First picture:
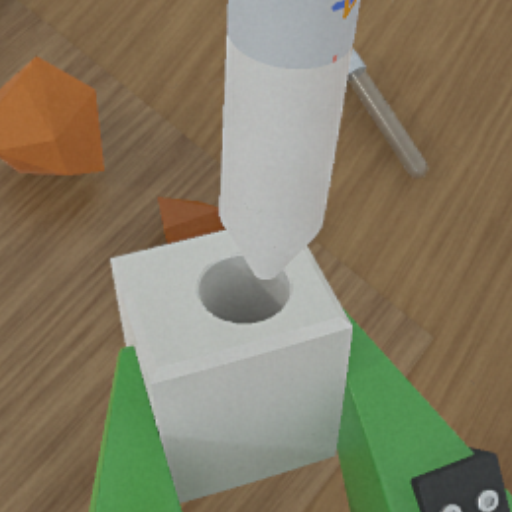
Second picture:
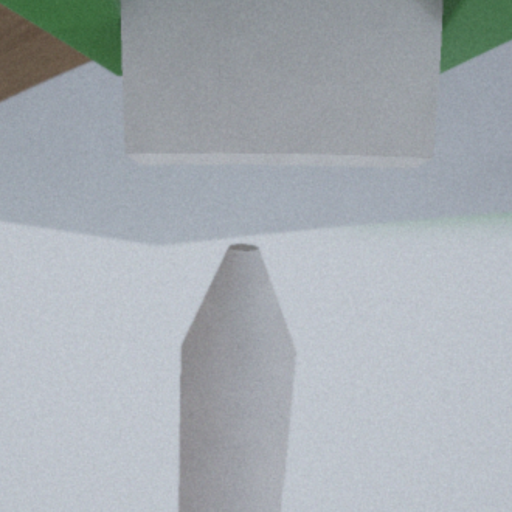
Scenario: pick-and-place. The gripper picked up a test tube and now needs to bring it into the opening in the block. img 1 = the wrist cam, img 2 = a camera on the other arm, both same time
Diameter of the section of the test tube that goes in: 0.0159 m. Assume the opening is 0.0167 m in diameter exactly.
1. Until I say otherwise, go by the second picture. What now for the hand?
Tilt the test tube's rear end 5.5° away from the viewer, pivoting on its tip. Shift the test tube 0.6 mm to the right and 8.1 mm away from the viewer. Then guide it straight in.
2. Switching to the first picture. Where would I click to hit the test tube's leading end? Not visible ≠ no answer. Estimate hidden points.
(265, 270)
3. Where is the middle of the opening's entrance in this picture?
(244, 286)
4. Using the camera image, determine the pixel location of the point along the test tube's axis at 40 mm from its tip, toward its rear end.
(285, 79)
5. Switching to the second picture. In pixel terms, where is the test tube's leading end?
(243, 247)
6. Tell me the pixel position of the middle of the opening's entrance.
(250, 145)
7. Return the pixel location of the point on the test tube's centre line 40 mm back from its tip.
(230, 501)
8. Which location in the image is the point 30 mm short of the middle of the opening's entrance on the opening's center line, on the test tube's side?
(246, 340)
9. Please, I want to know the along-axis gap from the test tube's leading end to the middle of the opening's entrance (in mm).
12.0 mm
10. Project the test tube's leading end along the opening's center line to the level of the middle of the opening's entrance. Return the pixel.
(244, 157)
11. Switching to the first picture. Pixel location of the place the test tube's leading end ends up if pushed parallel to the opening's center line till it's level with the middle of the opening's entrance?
(265, 317)
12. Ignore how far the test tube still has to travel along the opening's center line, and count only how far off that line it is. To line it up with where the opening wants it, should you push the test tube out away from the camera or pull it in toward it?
Push out
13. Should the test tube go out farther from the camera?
Yes
